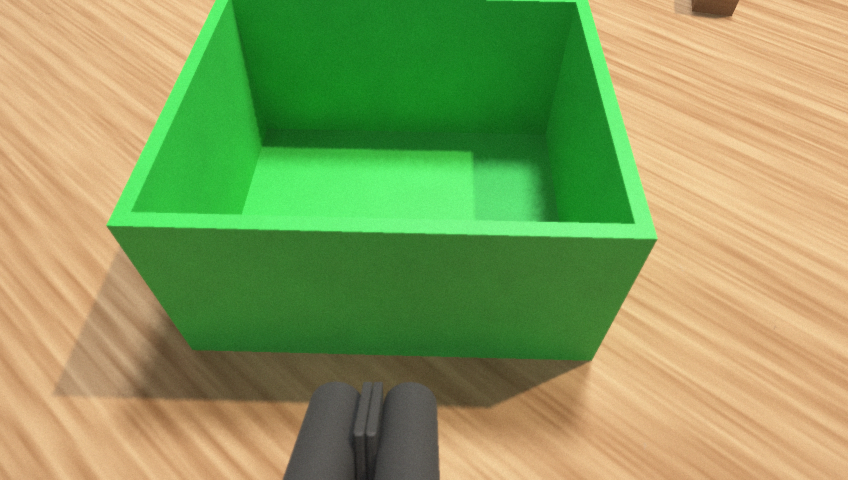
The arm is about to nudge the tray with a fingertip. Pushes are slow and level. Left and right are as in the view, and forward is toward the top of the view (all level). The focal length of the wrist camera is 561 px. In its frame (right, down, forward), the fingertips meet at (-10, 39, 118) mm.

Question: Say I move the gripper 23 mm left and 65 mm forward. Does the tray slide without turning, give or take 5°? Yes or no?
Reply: No

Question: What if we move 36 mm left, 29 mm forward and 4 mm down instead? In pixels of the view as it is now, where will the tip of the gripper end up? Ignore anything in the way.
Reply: (234, 316)

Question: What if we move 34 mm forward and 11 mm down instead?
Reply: (383, 314)
